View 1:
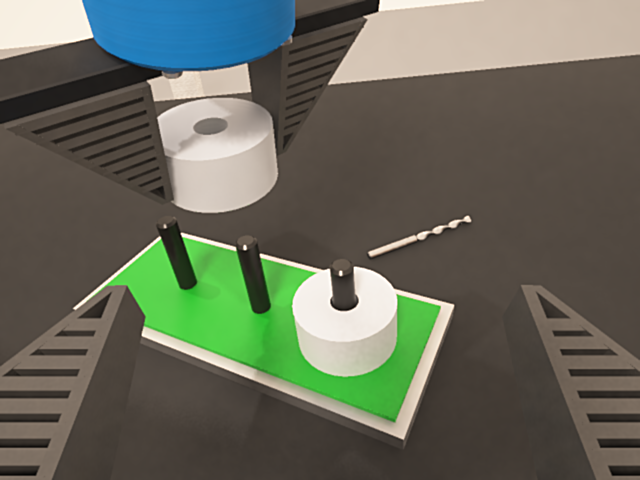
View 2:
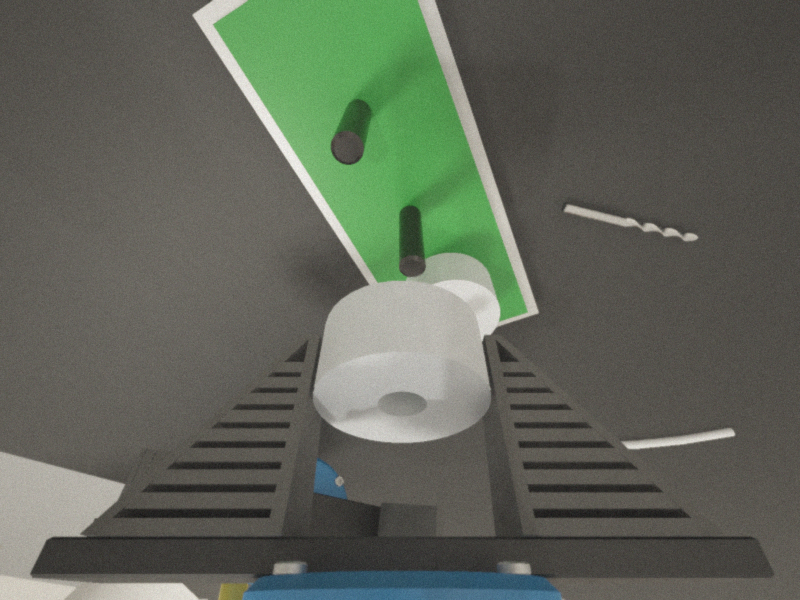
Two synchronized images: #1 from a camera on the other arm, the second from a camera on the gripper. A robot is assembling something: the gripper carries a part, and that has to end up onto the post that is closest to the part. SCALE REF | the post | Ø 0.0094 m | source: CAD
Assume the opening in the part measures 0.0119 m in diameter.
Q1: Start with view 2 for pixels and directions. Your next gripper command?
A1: Tilt the part's back end 6.7° toward the camera, pivoting on its leading end. Move the part 4 mm right. Then guide it straight on.

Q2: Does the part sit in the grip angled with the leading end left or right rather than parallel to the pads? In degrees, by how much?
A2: 0.0°
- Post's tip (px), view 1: (245, 240)
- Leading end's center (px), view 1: (221, 177)
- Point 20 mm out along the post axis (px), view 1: (235, 200)
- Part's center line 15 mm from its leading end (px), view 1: (213, 141)
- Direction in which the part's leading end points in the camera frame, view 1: [0.02, 0.73, 0.68]
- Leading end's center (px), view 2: (402, 335)
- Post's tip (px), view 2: (412, 268)
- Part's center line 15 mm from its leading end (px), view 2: (402, 382)
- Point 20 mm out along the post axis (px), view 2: (414, 306)
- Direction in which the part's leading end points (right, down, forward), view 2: [0.00, -0.71, 0.70]
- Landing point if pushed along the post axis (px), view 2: (401, 269)
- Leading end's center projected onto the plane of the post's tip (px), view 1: (238, 244)

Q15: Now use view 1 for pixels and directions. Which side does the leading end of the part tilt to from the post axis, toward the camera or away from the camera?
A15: Away
